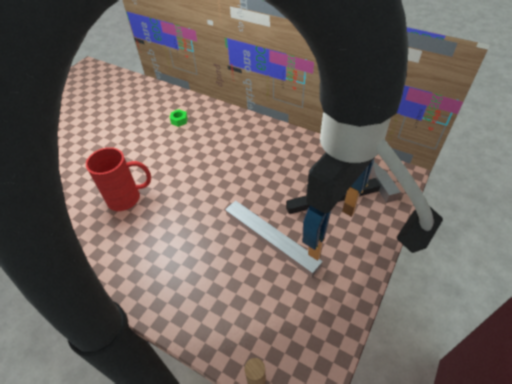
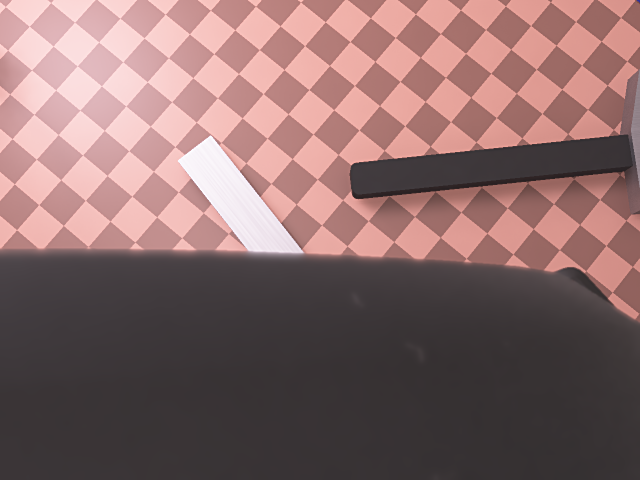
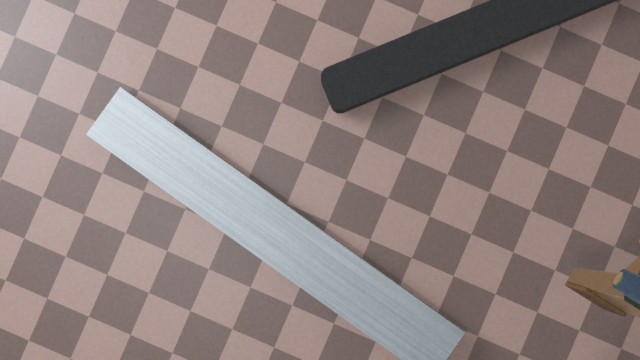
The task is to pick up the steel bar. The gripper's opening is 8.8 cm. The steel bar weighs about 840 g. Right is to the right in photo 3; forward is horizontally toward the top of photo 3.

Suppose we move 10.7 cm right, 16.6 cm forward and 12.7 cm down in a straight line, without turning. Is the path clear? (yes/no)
no
